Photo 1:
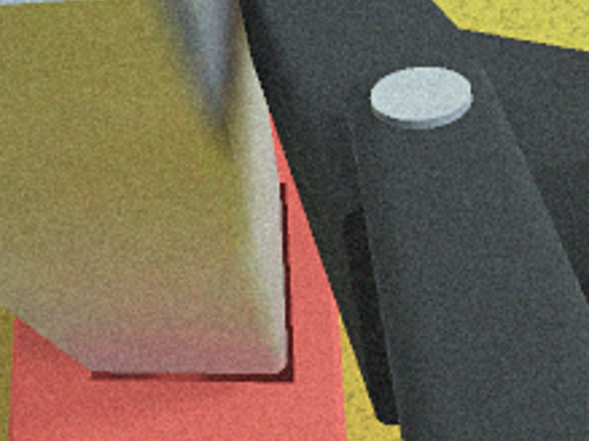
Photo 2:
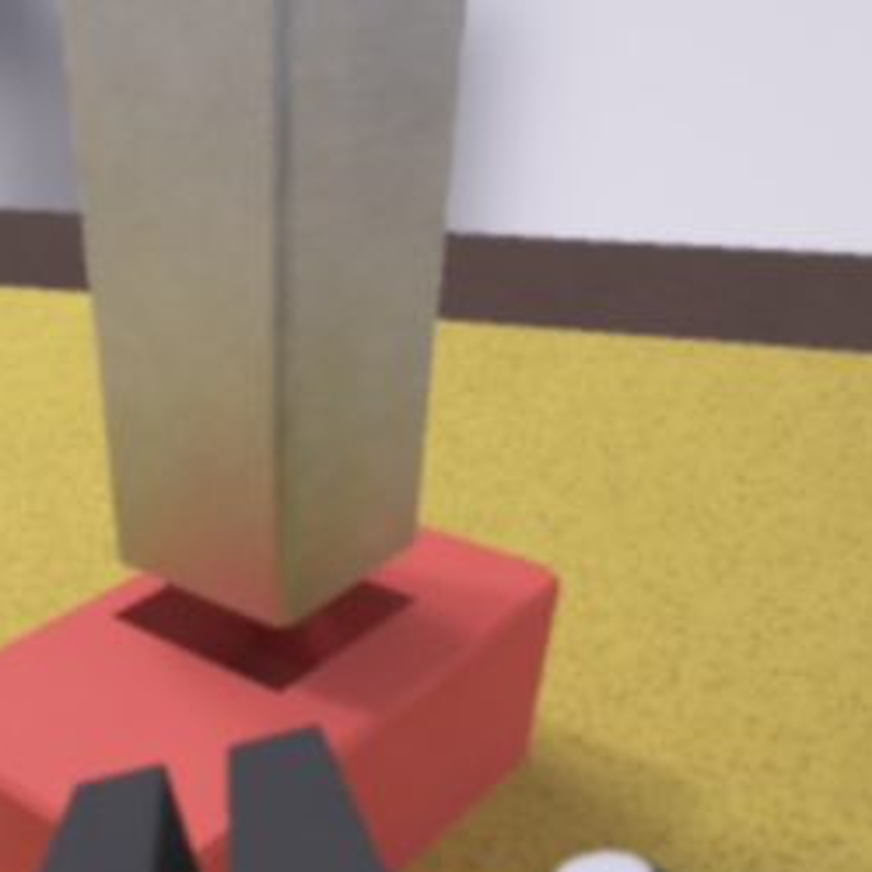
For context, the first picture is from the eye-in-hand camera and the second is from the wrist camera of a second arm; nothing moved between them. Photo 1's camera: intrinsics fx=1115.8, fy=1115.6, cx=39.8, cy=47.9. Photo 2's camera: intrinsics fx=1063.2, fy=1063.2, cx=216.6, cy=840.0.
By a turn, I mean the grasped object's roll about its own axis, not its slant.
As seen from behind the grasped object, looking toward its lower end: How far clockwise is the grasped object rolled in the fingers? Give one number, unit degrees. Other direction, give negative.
11.8
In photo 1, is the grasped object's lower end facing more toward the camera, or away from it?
away
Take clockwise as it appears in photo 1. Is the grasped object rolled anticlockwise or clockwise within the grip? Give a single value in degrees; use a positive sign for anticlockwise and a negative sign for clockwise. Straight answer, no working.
-11.8
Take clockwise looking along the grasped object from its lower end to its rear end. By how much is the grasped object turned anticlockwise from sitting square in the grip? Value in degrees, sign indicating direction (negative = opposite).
11.8
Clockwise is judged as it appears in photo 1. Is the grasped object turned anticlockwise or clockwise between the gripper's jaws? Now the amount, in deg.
clockwise, 11.8°
